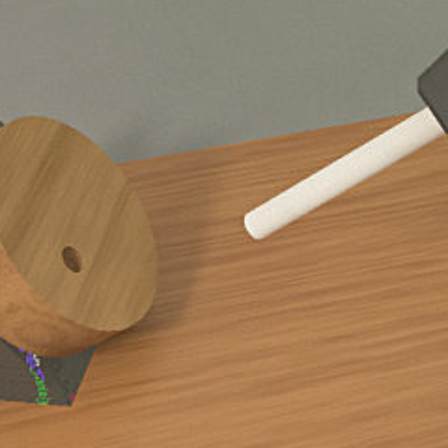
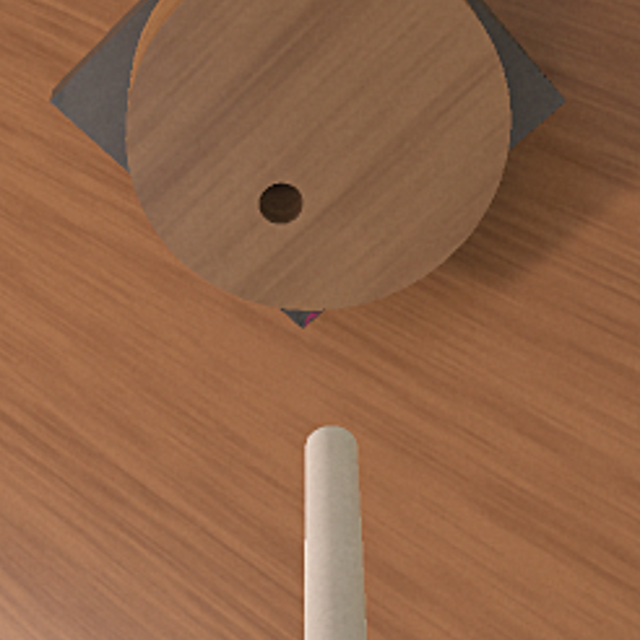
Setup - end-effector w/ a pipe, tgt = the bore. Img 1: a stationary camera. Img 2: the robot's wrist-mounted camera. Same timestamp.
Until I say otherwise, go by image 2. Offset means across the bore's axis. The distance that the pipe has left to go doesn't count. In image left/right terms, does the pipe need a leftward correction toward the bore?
Yes

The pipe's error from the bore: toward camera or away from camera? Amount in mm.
Away from camera, 14.0 mm.

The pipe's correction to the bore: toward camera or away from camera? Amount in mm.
Toward camera, 14.0 mm.

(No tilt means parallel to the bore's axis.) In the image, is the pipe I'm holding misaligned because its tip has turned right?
Yes
